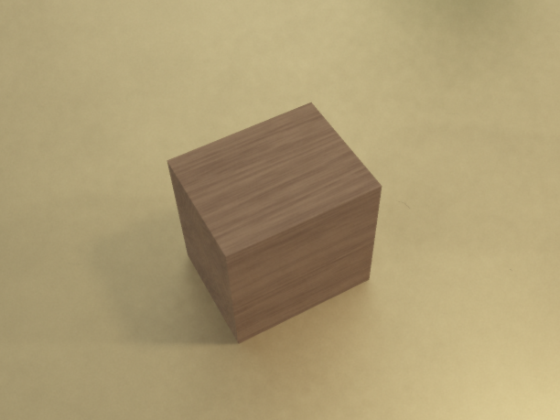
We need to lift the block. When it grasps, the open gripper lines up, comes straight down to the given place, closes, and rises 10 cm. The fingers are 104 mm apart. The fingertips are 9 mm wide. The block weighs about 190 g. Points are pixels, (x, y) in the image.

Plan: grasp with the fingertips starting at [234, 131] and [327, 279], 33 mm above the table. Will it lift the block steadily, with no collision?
Yes.
